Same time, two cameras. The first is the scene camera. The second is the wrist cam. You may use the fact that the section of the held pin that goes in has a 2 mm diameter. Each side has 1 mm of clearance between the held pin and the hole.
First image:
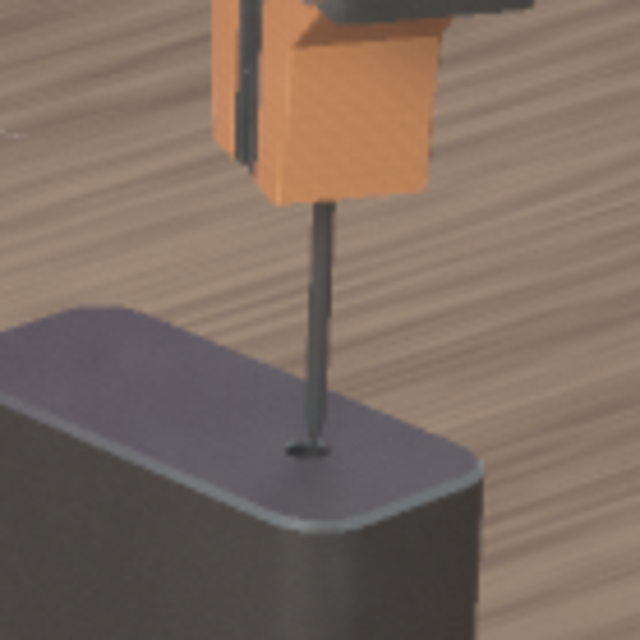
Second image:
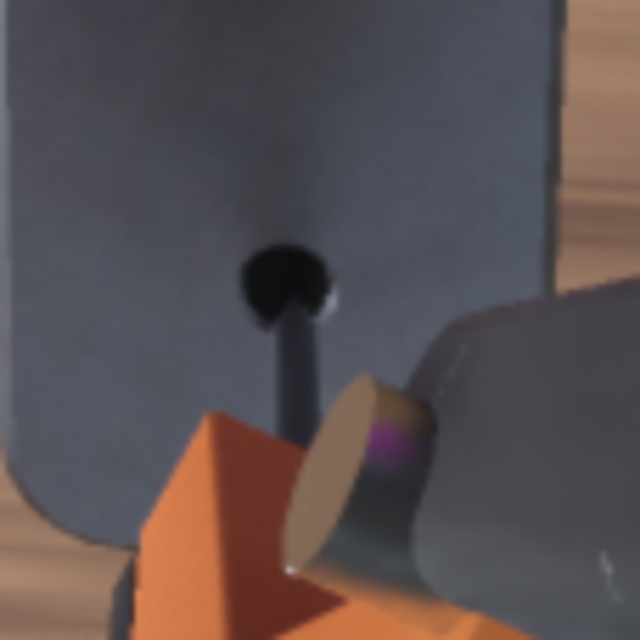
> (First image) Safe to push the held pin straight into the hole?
Yes. It's lined up and straight, so guide it straight in.
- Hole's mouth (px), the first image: (307,448)
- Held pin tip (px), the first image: (313,447)
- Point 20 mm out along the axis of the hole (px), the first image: (316,248)
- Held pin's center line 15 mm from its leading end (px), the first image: (320,297)
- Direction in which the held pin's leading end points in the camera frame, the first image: [0.02, 0.93, 0.36]
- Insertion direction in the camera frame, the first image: [0.02, 0.93, 0.36]
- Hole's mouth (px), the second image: (286,289)
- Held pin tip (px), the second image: (294,298)
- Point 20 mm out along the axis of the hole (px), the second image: (291,548)
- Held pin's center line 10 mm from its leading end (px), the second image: (297,417)
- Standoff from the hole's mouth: 0.2 mm
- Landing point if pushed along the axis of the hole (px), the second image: (294,297)
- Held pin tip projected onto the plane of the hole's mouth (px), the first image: (313,449)
